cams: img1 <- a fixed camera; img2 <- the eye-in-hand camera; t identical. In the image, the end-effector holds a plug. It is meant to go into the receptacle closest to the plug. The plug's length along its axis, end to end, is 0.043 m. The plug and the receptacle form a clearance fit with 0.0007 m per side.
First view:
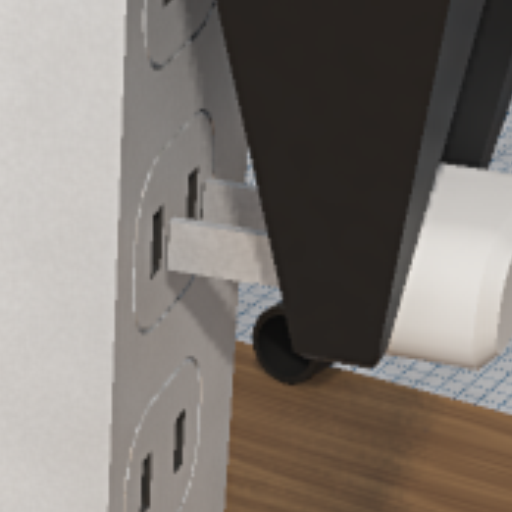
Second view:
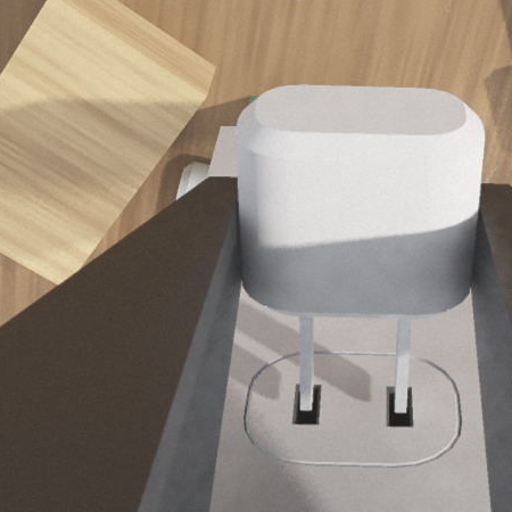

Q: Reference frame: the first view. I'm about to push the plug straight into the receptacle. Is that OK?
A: Yes. It's lined up and straight, so guide it straight in.
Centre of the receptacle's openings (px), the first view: (174, 221)
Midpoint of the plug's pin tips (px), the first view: (185, 223)
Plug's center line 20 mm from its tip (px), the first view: (338, 246)
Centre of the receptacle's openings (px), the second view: (353, 405)
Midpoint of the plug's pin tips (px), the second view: (353, 397)
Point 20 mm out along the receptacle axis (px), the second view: (356, 284)
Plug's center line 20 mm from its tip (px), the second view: (356, 276)
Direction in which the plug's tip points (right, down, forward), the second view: [-0.03, 0.85, 0.53]
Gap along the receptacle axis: 1 mm
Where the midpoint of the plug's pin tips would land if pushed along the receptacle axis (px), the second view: (353, 405)
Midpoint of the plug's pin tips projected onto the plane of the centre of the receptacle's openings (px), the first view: (174, 221)
